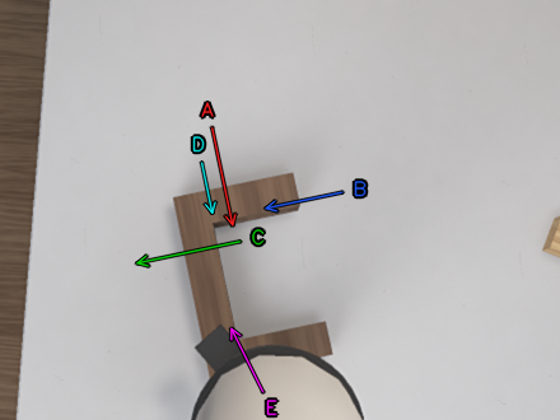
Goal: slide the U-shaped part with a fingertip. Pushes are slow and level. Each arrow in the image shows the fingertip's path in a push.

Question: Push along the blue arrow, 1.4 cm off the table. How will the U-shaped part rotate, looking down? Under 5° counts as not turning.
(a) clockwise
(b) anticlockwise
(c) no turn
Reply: b
